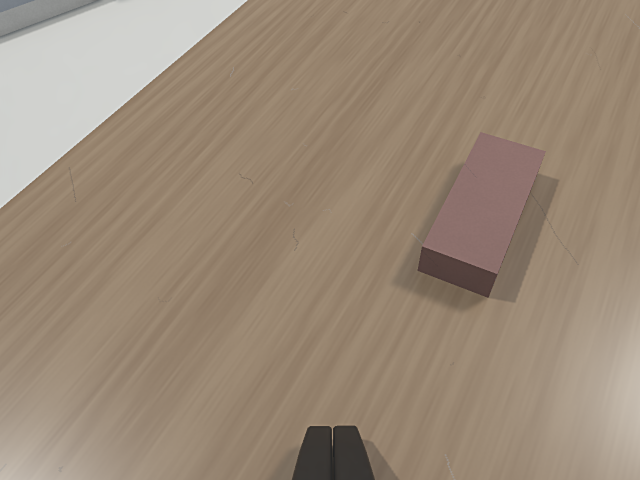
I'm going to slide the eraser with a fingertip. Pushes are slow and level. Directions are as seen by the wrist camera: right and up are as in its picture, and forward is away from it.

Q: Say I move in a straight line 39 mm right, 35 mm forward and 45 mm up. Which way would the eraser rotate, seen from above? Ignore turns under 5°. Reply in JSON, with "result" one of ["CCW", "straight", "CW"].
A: {"result": "straight"}

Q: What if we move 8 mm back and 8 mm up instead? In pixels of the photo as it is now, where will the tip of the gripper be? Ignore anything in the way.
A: (333, 415)

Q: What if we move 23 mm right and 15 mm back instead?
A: (435, 459)

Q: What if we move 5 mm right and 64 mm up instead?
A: (350, 183)
